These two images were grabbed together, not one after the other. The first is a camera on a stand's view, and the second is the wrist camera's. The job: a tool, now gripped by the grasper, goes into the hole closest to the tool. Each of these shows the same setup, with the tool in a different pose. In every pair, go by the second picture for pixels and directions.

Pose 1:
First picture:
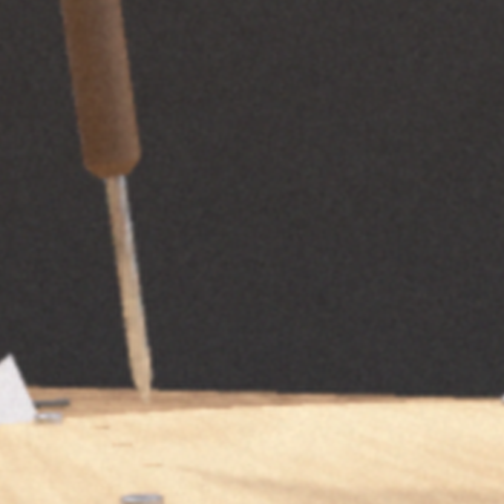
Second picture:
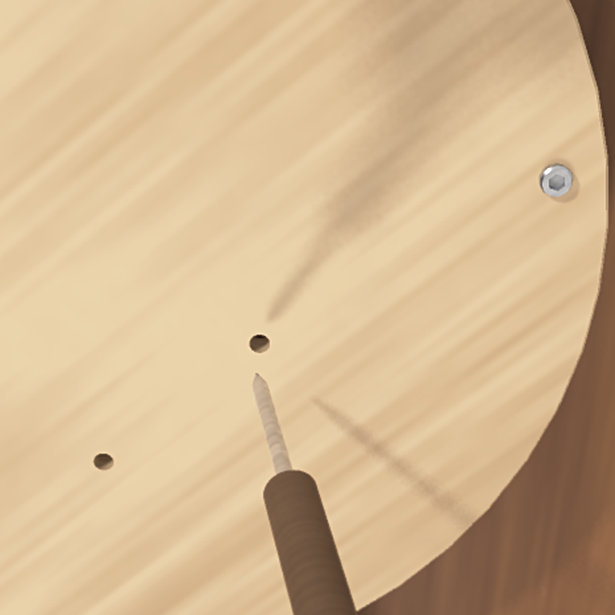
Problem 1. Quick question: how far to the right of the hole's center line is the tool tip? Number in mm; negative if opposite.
-0.3
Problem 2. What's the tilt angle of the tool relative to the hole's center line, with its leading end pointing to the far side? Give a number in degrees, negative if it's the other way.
-1
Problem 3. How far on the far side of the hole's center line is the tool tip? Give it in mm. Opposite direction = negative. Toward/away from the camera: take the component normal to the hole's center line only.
0.9
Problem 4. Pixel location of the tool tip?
(256, 373)

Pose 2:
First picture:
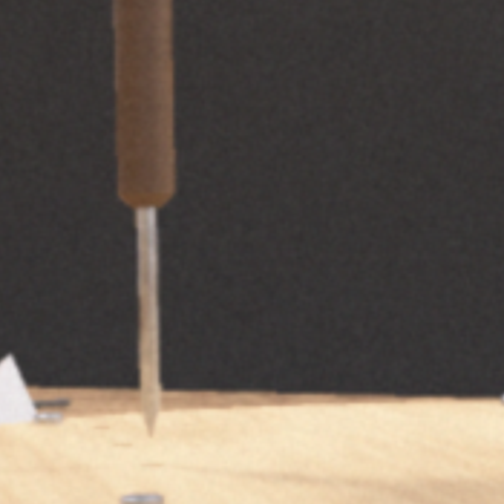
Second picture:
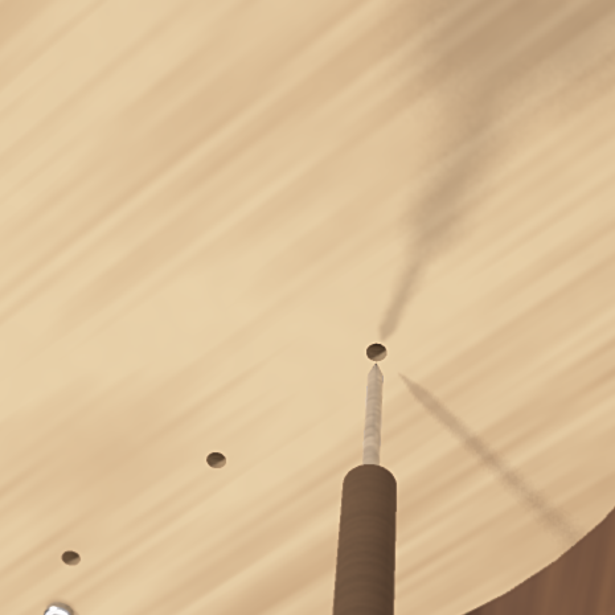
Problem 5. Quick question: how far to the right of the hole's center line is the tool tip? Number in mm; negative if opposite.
0.0
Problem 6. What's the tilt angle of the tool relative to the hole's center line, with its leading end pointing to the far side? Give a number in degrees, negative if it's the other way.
0
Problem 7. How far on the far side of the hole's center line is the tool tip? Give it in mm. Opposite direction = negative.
0.0
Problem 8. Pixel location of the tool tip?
(376, 364)

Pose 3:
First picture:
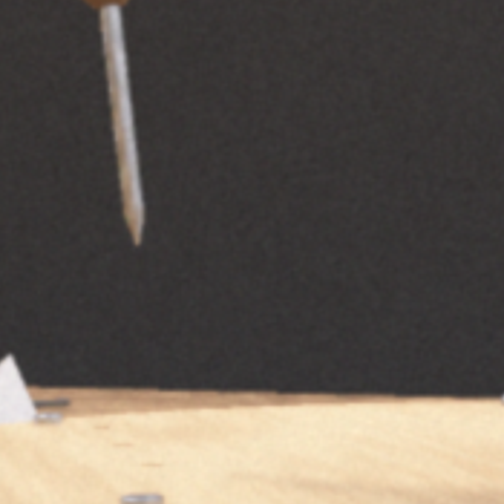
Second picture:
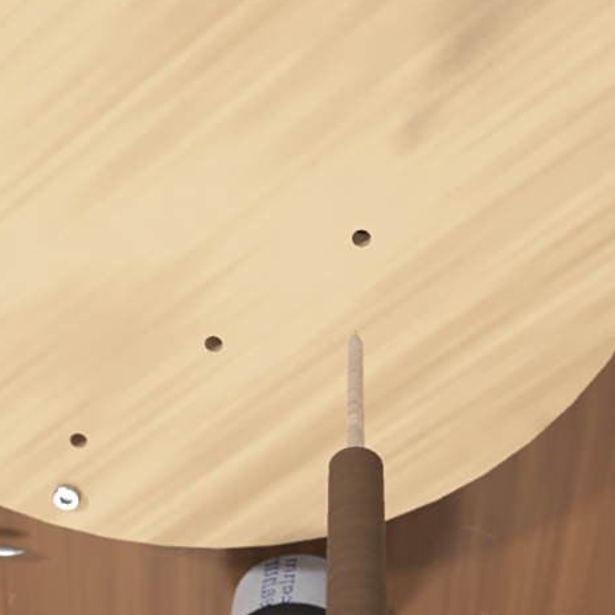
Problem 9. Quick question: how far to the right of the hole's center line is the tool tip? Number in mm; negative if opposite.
0.1
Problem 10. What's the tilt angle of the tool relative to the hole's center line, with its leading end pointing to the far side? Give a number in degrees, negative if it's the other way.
-5
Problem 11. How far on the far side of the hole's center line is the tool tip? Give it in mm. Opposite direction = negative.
1.4
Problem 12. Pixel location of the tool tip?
(355, 331)

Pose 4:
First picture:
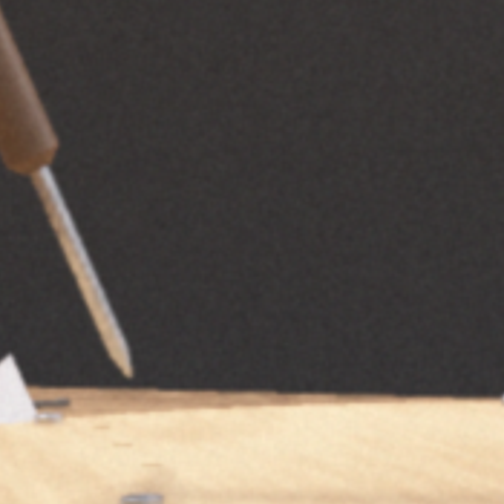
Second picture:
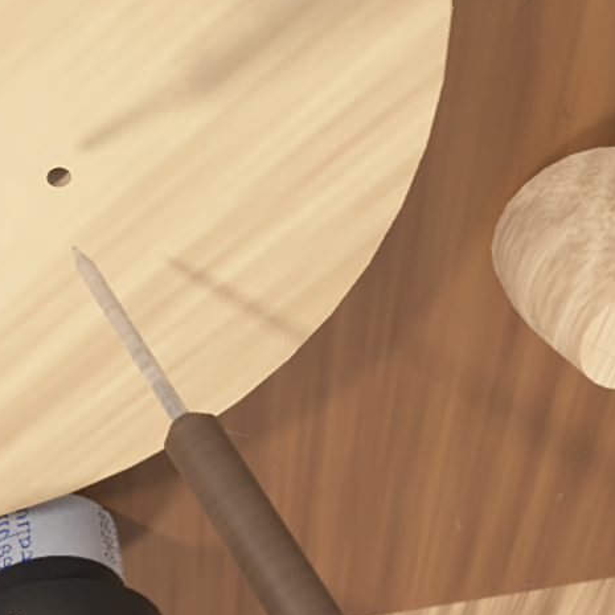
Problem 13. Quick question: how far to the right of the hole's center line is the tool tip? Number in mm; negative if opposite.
0.3
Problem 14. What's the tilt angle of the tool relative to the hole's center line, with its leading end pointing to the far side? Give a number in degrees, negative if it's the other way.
-16
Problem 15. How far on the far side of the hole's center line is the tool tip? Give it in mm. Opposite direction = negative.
2.6
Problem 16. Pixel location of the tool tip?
(73, 246)
